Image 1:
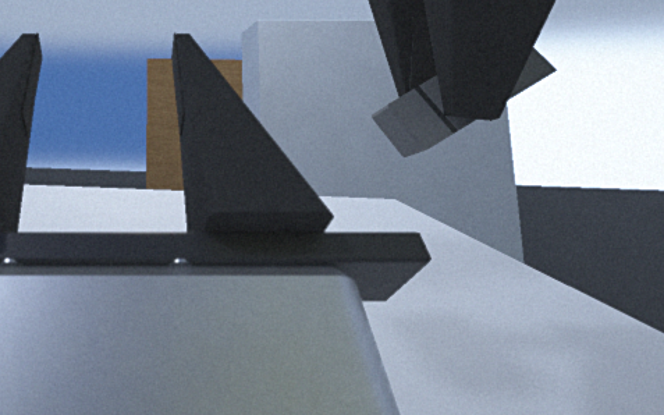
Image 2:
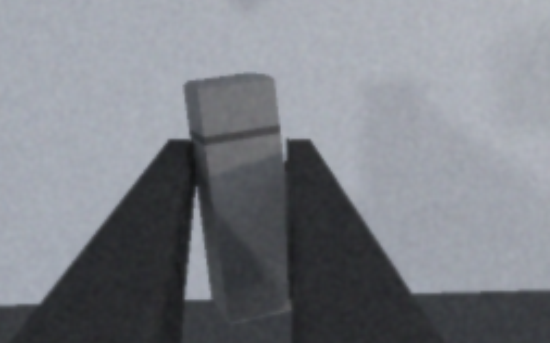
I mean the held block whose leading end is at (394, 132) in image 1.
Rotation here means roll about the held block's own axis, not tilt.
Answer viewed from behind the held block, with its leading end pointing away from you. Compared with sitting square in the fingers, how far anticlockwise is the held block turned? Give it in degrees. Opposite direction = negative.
-17
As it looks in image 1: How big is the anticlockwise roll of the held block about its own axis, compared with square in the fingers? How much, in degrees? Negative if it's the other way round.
17
